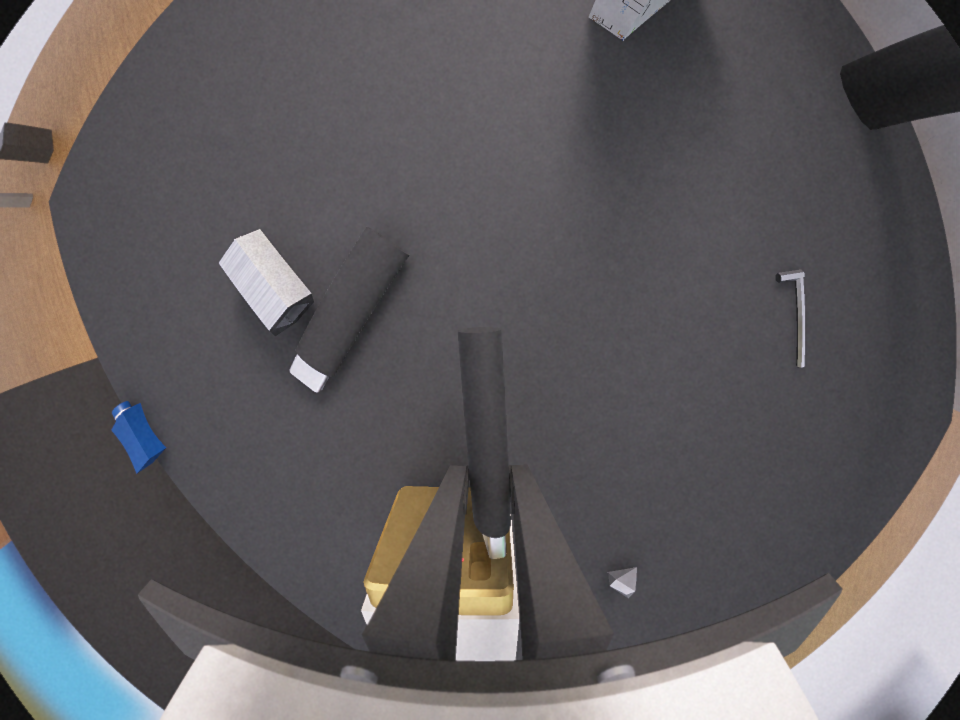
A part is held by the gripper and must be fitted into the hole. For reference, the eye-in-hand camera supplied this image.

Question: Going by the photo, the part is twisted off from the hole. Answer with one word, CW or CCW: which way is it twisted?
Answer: CCW

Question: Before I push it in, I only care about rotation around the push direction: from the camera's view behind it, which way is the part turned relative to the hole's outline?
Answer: Counterclockwise

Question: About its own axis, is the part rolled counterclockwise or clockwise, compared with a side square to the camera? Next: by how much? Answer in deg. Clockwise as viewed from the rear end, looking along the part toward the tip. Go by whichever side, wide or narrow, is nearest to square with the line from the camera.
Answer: Counterclockwise, 8.7°

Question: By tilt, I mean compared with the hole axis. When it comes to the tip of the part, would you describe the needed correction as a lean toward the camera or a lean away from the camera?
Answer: Away

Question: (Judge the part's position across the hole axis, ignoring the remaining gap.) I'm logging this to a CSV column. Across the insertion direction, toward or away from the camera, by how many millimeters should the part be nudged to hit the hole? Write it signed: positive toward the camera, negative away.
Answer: 1.9

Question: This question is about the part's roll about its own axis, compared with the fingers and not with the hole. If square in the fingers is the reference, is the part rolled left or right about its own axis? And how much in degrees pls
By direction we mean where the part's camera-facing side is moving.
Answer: Right, 10.5°

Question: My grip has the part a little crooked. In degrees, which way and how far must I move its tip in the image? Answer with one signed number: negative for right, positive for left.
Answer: 2.5°

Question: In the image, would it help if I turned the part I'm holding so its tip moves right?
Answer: No
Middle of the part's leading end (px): (493, 543)
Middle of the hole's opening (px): (480, 560)
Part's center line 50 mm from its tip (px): (483, 400)
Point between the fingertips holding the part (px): (488, 470)
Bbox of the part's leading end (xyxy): [481, 528, 506, 559]
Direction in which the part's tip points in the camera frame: [0.07, 0.99, 0.16]
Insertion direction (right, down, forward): [0.02, 0.97, 0.23]
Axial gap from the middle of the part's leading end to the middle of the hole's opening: 6.2 mm
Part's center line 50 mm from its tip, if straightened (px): (492, 404)
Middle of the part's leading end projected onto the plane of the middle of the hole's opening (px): (493, 556)
